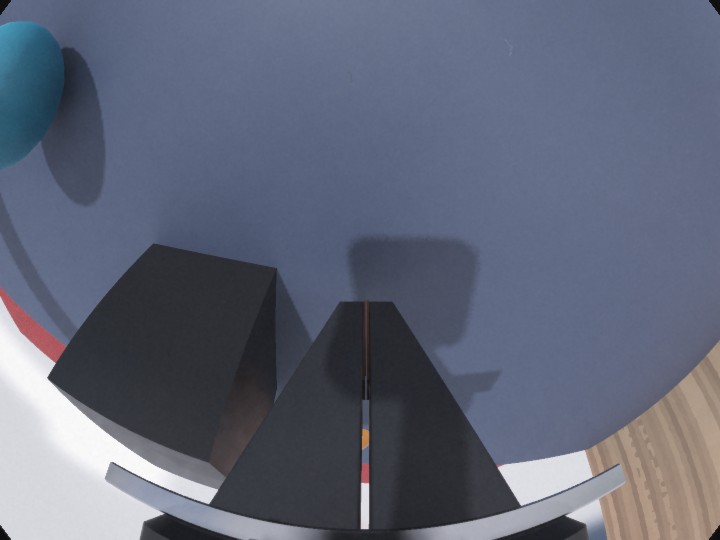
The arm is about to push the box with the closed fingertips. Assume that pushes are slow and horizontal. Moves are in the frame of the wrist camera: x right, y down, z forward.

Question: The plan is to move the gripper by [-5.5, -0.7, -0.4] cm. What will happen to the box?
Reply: It slides, and turns counterclockwise by about 40° (seen from above).

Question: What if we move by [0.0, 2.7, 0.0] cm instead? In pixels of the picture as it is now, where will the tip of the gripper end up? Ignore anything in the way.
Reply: [365, 385]

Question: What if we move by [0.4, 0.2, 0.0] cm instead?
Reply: [377, 317]
